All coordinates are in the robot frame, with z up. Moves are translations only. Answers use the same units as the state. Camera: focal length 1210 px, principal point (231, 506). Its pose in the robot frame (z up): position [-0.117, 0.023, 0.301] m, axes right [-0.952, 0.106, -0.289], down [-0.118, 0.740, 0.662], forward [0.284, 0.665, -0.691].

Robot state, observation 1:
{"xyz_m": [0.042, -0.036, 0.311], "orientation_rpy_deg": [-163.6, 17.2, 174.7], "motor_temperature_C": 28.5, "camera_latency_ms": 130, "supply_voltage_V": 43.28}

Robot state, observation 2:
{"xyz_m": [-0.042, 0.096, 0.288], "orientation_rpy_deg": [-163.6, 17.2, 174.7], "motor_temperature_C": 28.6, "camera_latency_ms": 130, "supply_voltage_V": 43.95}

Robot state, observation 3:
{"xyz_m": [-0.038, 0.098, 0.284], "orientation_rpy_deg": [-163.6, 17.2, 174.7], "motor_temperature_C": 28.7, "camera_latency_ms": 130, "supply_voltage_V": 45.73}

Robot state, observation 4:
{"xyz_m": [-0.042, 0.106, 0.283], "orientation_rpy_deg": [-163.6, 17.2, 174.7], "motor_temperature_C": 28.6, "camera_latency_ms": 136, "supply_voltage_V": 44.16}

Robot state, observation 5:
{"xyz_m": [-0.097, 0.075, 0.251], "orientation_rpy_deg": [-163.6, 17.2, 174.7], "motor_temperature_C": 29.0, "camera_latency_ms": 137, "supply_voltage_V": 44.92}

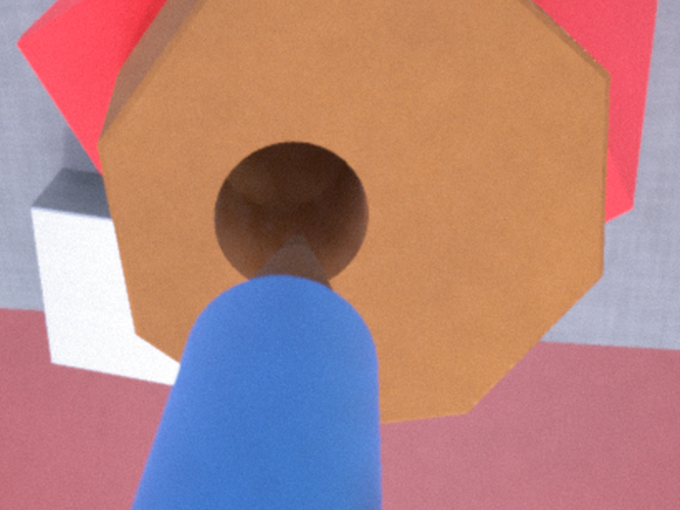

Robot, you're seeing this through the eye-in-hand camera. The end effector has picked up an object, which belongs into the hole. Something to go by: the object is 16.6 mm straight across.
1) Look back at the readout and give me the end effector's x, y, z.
[-0.097, 0.075, 0.251]

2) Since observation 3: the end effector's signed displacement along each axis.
[-0.059, -0.023, -0.033]
